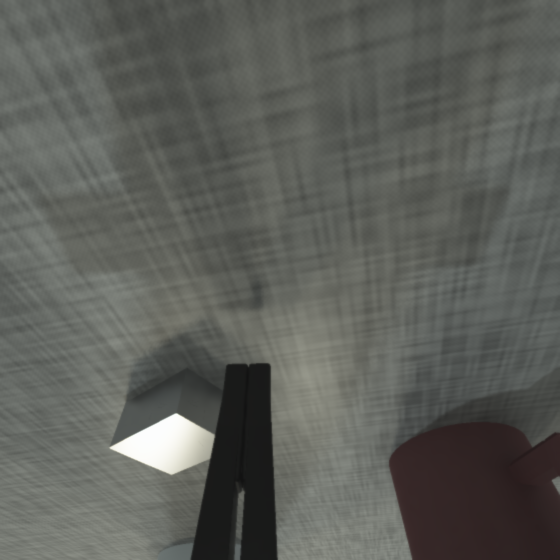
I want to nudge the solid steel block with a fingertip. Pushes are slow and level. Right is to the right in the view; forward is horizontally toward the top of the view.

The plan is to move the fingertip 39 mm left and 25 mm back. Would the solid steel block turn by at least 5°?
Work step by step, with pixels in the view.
The push goes from (249, 370) to (147, 414).
In the view, it goes mostly left.
The center of mass is at (178, 423). Projected to the push's height, it's at (177, 432).
The push's line passes above the center of mass.
Pushing left, above the center of mass, turns it counterclockwise.
Answer: Yes

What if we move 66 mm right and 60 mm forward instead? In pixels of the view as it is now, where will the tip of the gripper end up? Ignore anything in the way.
(538, 197)
